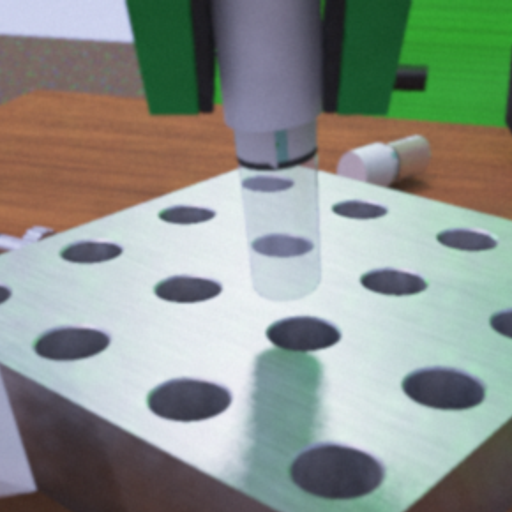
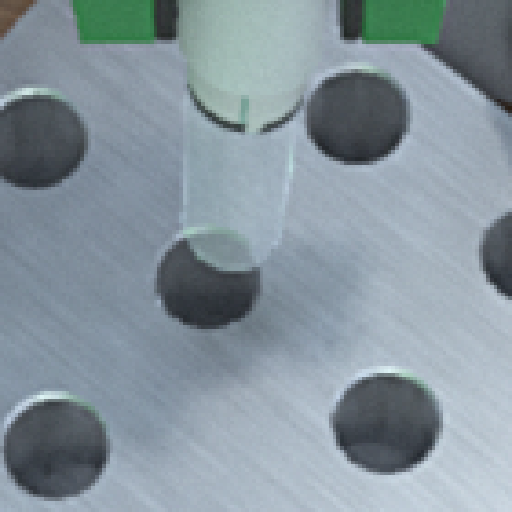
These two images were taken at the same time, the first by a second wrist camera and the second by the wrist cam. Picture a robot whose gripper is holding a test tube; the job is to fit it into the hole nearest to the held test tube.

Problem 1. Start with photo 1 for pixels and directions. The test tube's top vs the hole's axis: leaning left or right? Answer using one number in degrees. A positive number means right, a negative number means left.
-6
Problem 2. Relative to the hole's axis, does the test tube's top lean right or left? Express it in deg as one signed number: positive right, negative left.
-6
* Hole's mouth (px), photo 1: [303, 332]
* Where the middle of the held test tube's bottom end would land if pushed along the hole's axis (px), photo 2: [233, 277]
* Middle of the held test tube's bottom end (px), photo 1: [287, 286]
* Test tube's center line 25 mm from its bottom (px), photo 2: [251, 19]
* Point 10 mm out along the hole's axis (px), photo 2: [203, 218]
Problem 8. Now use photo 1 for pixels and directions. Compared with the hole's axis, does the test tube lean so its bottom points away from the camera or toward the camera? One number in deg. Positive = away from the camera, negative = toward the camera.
4
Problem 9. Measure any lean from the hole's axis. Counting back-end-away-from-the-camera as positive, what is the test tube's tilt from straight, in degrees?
-4 degrees
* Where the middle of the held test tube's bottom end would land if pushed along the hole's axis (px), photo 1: [286, 332]
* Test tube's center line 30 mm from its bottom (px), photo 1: [269, 55]
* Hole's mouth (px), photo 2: [207, 277]
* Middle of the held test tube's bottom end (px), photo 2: [231, 230]
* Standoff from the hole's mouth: 7.9 mm
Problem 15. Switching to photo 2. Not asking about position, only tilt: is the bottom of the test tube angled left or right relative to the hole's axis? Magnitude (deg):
Left, 6 degrees
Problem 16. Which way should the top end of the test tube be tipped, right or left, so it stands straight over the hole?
It should be tipped left.
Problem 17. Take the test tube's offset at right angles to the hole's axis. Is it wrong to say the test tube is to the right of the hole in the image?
No
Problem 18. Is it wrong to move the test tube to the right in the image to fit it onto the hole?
Yes
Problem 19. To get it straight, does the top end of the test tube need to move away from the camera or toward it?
Toward
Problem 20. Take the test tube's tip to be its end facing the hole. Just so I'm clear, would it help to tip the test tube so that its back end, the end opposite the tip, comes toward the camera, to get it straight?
Yes
